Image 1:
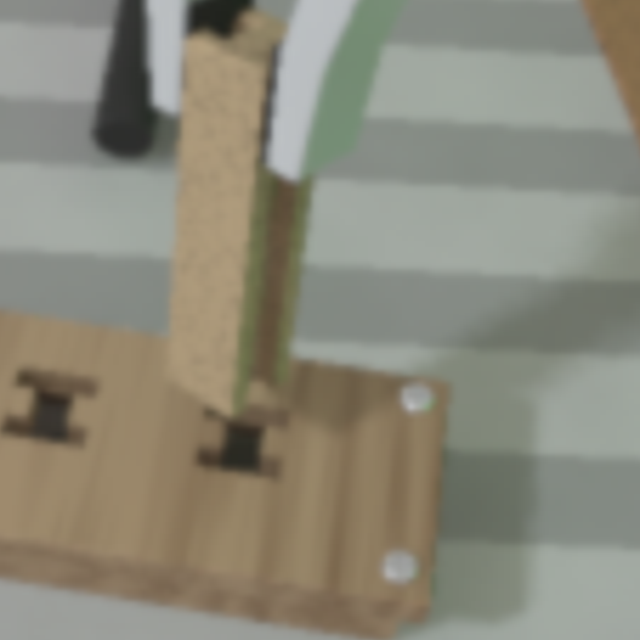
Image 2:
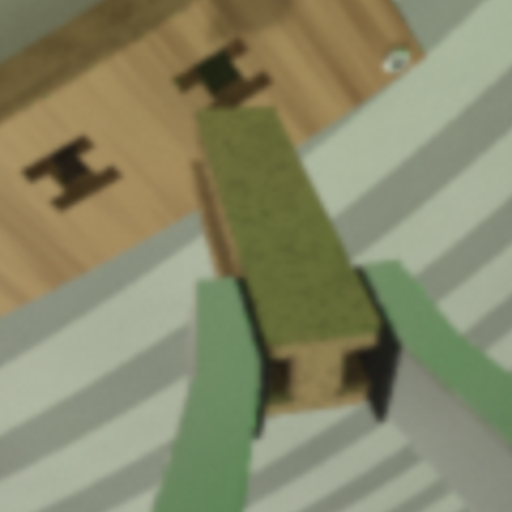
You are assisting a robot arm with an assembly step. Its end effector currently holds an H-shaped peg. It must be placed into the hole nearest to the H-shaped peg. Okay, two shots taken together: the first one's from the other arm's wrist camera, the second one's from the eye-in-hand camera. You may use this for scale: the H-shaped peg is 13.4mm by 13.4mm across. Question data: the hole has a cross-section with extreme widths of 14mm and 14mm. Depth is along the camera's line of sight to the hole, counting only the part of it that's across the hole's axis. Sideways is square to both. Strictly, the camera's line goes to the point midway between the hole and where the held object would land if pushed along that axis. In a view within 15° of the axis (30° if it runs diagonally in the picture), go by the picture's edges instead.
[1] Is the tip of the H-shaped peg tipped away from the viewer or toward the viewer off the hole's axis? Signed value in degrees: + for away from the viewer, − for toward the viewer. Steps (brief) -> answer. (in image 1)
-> Tip at (227,382)
50 mm back along its center line: (253,103)
If it were straight, that would be at (248,159)
The difference has a component of 63.0 px away from the viewer
At about 5.47 px/mm, that's 63.0 / 5.47 = 11.5 mm
Its back end leans asin(11.5 / 50) = 13° that way, so its tip points toward the viewer
Answer: -13
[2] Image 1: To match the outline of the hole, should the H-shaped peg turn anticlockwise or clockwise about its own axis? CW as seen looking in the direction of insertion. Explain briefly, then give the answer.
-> Across its tip, its midline runs from (199,364) to (255,400)
Matched to the hole, that would run from (190,376) to (264,387)
So it's rolled about 34° clockwise
Answer: Anticlockwise
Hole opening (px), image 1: (243,437)
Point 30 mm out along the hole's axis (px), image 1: (256,328)
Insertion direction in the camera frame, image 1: [-0.06, 0.56, 0.83]
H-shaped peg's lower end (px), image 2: (230,140)
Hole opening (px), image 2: (223,81)
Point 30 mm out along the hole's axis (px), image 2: (281,189)
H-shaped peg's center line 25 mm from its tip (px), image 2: (260,221)
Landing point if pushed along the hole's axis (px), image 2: (205,91)
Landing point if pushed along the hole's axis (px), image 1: (222,431)
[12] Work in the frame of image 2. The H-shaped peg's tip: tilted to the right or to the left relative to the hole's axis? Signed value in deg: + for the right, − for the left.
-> 3
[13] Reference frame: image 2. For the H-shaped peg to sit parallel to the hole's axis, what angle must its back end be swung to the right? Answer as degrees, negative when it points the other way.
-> 3
